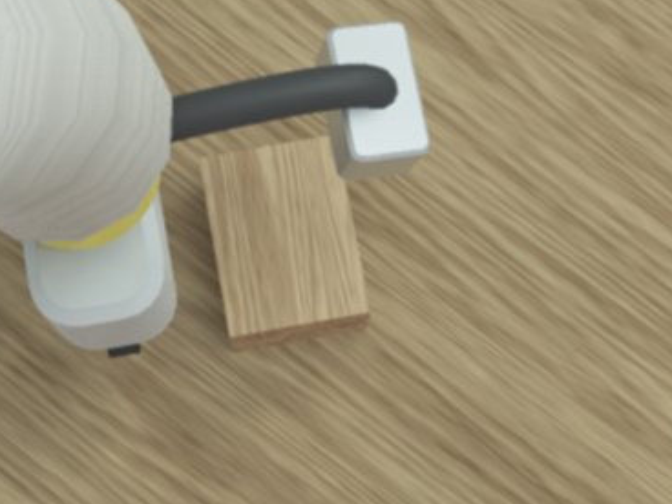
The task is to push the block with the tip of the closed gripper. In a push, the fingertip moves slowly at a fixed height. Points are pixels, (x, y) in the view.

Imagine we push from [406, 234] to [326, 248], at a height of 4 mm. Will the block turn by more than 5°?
No

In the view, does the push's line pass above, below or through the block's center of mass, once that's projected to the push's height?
Through it

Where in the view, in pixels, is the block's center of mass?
[284, 245]

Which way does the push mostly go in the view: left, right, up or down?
left
